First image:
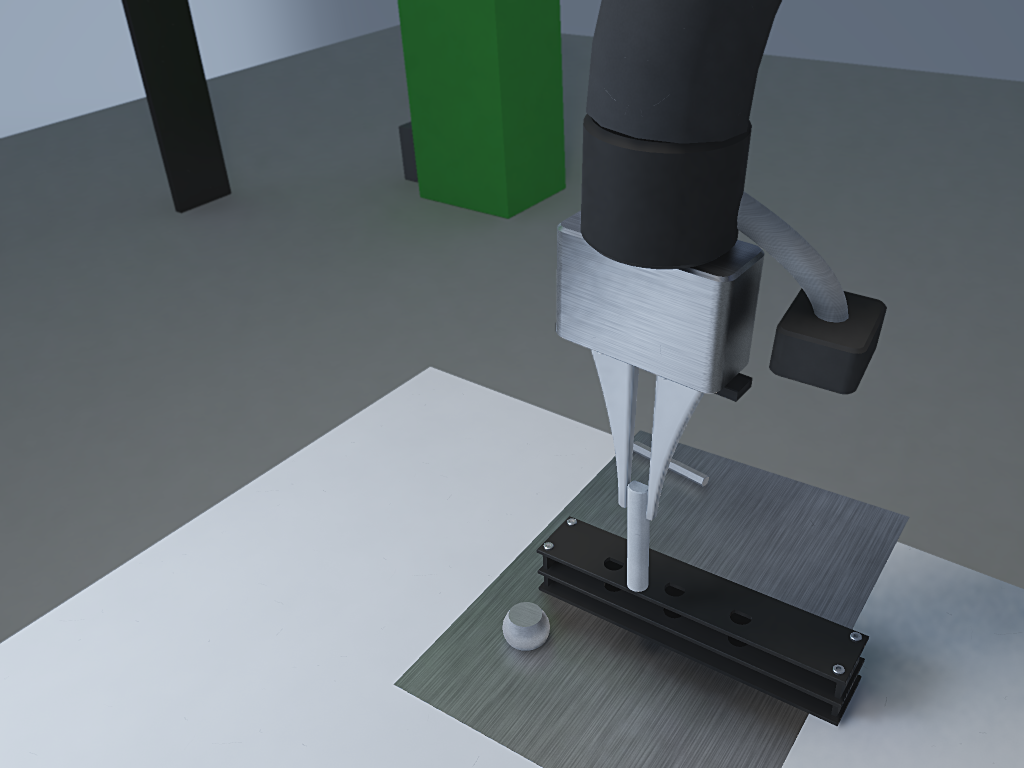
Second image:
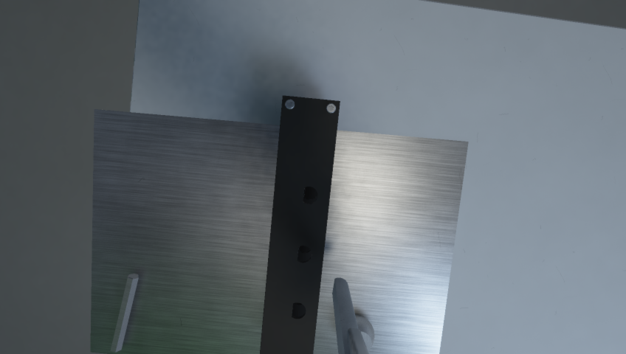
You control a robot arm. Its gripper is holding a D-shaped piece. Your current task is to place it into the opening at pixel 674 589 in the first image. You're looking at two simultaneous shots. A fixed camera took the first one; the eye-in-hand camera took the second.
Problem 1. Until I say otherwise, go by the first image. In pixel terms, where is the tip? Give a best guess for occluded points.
(637, 585)
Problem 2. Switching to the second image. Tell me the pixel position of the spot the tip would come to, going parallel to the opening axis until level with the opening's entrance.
(336, 273)
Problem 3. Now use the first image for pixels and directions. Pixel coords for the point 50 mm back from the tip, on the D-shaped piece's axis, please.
(638, 515)
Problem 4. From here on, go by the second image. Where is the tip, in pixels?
(338, 286)
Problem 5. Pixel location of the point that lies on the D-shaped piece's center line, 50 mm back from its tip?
(347, 344)
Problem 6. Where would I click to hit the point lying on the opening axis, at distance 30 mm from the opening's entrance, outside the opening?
(299, 274)
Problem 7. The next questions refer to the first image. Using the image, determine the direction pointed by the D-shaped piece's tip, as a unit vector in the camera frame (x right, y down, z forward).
[0.05, 0.85, 0.52]
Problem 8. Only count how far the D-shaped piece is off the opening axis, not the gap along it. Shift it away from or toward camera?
Away
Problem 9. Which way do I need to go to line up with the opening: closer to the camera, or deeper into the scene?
Deeper into the scene.
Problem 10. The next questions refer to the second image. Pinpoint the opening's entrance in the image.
(302, 254)
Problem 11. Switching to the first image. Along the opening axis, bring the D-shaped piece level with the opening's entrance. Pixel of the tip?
(637, 607)
